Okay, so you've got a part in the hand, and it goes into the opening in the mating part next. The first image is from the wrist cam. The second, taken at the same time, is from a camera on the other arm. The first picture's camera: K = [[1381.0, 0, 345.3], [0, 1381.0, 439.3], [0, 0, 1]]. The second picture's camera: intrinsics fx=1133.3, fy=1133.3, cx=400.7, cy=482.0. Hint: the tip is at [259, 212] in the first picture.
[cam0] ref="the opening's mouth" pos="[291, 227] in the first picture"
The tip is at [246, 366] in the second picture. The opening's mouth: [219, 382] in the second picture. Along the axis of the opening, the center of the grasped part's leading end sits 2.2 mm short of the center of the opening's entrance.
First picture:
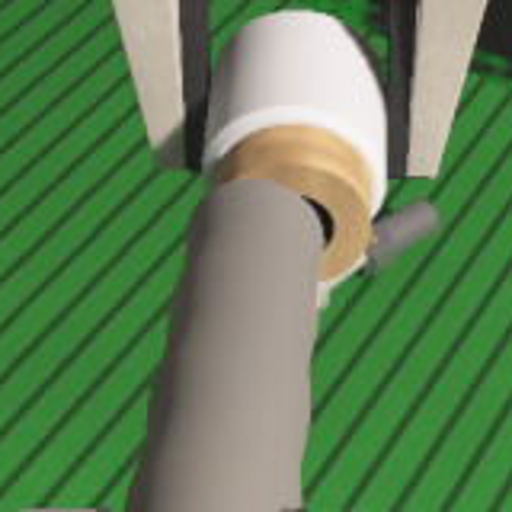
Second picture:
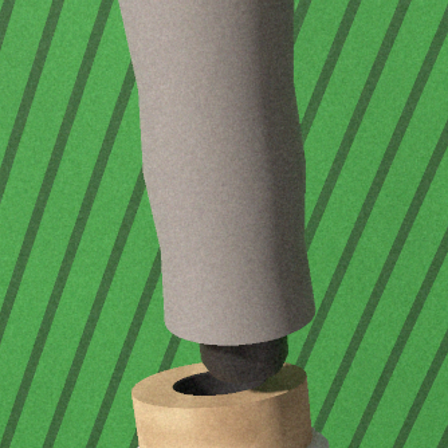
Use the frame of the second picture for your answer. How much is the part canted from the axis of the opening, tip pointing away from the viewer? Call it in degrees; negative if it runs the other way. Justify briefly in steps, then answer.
If it were straight, the part would be seen about 75° from end-on
It's seen about 65° from end-on
Its tail end leans 75 - 65 = 10° toward the viewer, so its tip points away from the viewer
Answer: +10

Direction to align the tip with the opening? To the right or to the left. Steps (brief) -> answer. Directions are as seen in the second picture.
Tip at [246, 366], opening at [219, 382]
Gap along the axis ≈ 2.2 mm
Pushed straight in, it lands at [248, 391]
Its miss has a component of 27.7 px to the right
Scale that way ≈ 11.26 px/mm
Offset = 27.7 / 11.26 = 2.5 mm
Answer: left

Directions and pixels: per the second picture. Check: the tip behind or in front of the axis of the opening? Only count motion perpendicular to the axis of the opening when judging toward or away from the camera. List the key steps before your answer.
The second picture: tip at [246, 366], opening at [219, 382]
The first picture: tip at [259, 212], opening at [291, 227]
Let g be the gap along the axis, d the offset away from the second picture's camera, and s the offset to the right in the second picture
s ≈ 2.5 mm
In the second picture it looks 1.1 mm out along the axis: 0.97 g + 0.26 d = 1.1
In the first picture it looks -1.2 mm out along the axis: 0.66 g + 0.74 d + 0.12 s = -1.2
Solving: g = 2.2 mm, d = -4.0 mm
Answer: in front
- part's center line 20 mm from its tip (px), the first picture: [241, 333]
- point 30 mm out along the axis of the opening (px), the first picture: [278, 464]
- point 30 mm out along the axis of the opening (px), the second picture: [178, 27]
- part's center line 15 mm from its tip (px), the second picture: [228, 197]
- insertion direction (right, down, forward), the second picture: [0.06, 0.93, 0.36]
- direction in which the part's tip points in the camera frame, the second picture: [0.02, 0.85, 0.52]
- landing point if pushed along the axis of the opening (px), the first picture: [260, 197]

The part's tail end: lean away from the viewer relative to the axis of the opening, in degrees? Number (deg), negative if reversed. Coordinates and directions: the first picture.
-10
